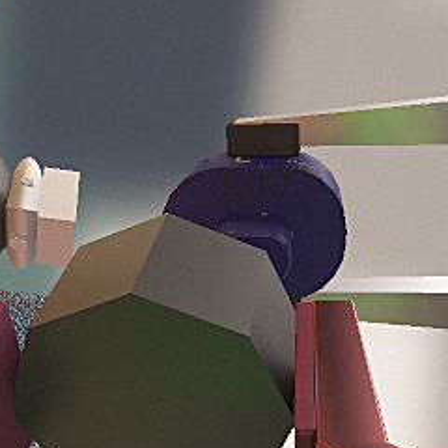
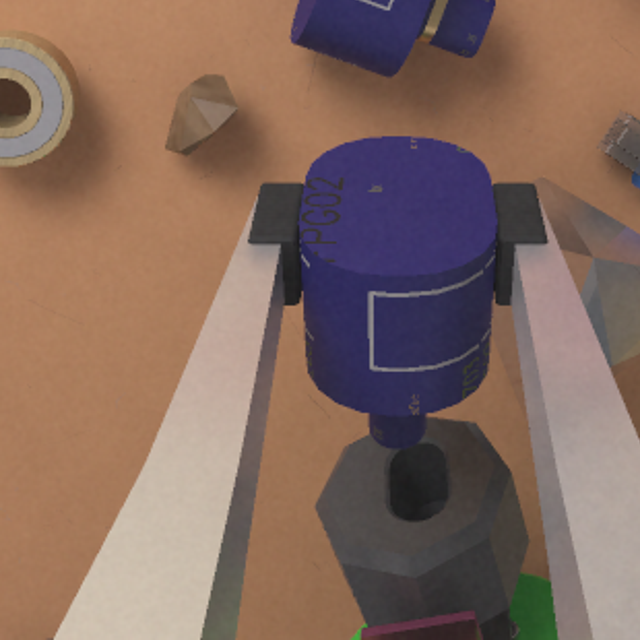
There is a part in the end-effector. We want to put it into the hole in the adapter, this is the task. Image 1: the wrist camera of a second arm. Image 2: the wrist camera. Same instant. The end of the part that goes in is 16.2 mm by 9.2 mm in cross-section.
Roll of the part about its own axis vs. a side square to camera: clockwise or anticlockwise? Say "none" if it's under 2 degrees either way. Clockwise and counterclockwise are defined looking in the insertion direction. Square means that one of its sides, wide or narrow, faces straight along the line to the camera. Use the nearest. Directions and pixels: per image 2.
none

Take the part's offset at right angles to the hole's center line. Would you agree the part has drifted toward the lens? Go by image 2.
Yes

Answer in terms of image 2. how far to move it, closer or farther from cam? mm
farther, 7 mm

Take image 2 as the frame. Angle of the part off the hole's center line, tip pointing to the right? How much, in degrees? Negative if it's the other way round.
-14

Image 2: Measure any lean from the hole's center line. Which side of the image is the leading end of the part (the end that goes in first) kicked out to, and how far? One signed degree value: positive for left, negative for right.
14°
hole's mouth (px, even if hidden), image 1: (183, 325)
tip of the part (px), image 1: (246, 260)
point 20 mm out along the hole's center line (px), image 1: (204, 260)
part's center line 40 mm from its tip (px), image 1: (260, 212)
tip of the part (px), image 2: (397, 414)
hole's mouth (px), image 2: (417, 477)
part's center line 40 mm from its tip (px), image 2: (398, 208)
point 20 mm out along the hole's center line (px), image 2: (391, 400)
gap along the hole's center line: 24 mm
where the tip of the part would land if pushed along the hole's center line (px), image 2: (428, 507)
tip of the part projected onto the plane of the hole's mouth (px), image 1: (228, 336)
